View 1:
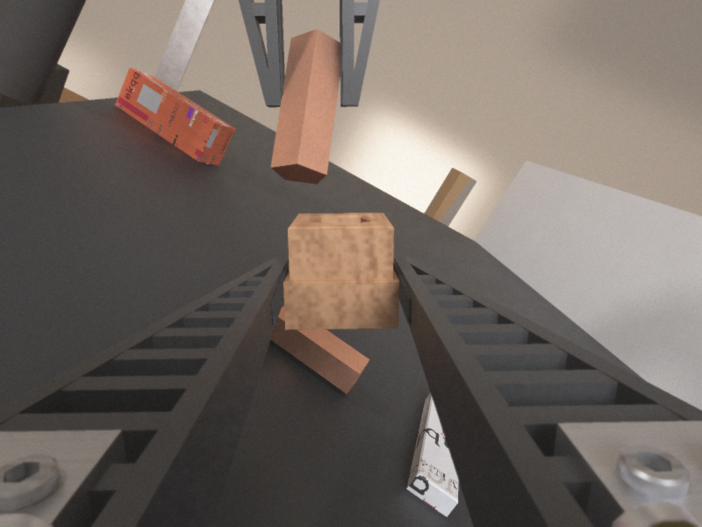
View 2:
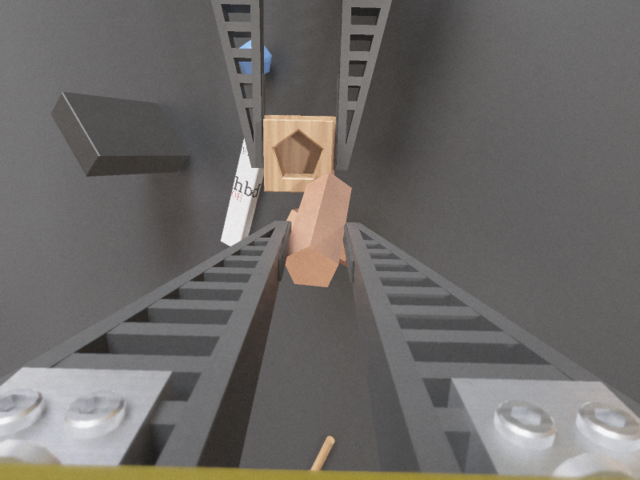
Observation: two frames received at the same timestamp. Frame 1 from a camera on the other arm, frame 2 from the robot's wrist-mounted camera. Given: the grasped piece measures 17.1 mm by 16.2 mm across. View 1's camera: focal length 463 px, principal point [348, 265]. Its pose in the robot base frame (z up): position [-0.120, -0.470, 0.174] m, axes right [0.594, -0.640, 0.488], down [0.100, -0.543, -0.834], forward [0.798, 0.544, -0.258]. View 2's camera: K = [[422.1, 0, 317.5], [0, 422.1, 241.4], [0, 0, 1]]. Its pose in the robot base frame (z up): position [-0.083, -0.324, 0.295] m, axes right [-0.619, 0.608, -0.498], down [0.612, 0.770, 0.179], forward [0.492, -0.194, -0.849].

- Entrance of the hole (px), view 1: [340, 219]
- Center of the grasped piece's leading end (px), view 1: [299, 174]
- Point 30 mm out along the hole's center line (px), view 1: [339, 110]
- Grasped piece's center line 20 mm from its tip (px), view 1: [308, 113]
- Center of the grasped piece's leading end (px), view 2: [329, 192]
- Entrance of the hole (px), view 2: [297, 157]
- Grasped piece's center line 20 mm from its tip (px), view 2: [321, 223]
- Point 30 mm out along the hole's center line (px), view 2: [293, 165]
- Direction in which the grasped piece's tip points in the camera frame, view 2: [0.15, -0.62, 0.77]
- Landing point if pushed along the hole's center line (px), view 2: [328, 187]
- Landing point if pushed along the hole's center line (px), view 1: [300, 214]
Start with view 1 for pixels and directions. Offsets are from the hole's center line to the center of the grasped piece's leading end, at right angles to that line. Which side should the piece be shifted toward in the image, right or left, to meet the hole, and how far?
Right, 12.1 mm
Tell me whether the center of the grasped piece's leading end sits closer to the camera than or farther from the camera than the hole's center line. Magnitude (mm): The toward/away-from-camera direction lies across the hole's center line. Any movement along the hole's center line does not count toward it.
12.4 mm farther
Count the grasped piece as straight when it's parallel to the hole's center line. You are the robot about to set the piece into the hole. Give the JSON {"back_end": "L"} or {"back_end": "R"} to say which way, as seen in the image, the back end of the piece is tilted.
{"back_end": "R"}
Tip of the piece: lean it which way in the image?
Right
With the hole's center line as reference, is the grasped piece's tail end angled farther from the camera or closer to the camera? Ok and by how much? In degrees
22.0 deg farther
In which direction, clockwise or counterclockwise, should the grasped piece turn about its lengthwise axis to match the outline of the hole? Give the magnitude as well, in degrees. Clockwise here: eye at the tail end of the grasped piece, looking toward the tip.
0.0 deg
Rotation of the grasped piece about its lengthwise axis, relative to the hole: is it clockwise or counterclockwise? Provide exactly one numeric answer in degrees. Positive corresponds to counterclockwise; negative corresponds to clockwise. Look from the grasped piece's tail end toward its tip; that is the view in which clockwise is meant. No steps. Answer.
0.0
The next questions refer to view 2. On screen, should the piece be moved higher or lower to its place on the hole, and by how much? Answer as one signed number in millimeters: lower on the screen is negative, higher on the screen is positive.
+12.1 mm
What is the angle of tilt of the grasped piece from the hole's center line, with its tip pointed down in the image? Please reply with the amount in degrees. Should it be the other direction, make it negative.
-22.0
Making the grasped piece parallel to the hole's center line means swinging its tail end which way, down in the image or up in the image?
Up
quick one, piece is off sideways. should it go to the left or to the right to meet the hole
to the left
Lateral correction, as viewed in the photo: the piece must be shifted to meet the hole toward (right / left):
Left
